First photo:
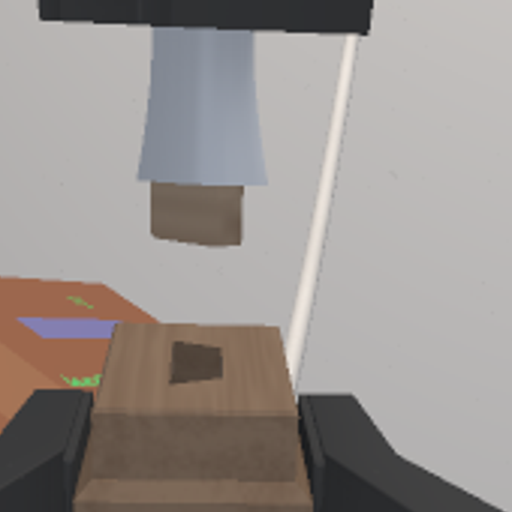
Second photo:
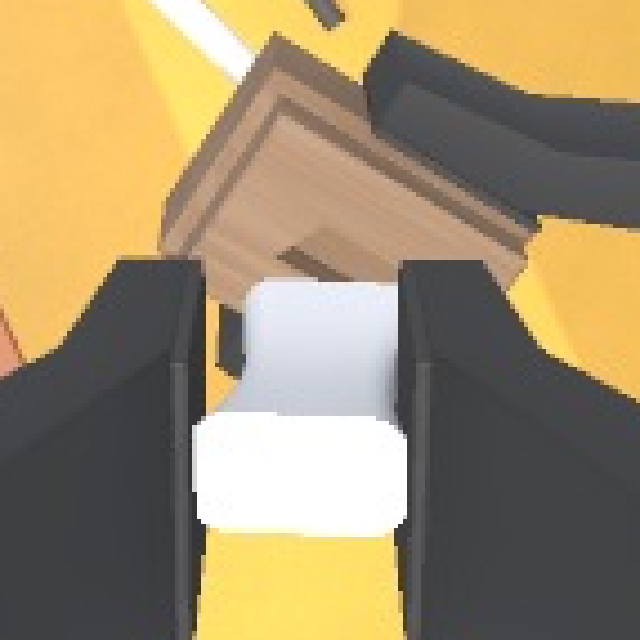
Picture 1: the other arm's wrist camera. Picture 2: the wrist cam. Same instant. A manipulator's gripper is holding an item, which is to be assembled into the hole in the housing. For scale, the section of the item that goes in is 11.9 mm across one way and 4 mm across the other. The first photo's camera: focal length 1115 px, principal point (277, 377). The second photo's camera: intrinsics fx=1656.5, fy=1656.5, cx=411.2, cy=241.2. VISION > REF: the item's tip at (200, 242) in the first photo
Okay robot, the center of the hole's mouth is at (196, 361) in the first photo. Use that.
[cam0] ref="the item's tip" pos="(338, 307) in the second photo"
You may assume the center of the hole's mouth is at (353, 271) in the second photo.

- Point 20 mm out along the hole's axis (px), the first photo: (200, 155)
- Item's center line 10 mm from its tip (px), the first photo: (201, 135)
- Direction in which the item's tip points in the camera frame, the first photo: [-0.02, 0.98, 0.20]
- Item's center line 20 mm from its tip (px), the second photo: (316, 398)
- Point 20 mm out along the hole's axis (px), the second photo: (367, 365)
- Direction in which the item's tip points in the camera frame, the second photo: [0.03, -0.29, 0.96]
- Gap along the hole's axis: 11.4 mm
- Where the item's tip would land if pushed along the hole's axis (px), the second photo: (332, 257)
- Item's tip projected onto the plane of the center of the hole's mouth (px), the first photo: (197, 354)
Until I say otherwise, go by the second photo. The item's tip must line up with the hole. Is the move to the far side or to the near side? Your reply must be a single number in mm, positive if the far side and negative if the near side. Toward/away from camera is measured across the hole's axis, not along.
1.6
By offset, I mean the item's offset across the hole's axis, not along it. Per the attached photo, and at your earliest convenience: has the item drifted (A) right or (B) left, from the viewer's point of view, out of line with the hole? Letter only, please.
B
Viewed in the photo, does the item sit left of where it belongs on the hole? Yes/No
Yes
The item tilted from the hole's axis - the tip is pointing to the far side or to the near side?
Far side
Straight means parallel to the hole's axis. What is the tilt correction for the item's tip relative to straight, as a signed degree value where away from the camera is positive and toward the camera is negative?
-5°
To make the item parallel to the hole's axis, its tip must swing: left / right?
Left
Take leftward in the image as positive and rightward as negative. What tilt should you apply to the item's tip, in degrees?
6°
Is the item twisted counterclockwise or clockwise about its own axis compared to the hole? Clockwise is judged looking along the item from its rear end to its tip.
Counterclockwise
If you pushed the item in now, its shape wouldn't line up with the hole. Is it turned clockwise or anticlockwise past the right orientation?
It's turned anticlockwise past it.
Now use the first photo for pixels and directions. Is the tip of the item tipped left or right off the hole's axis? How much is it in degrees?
1° right
